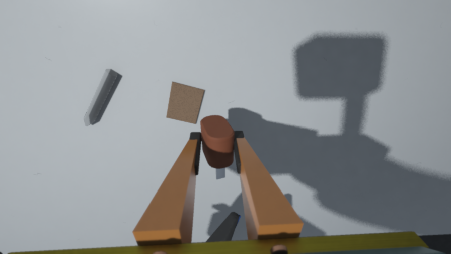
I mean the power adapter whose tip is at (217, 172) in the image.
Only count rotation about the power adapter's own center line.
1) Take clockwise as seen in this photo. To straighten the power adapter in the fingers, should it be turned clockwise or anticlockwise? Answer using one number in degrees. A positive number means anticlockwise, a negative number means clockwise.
-16
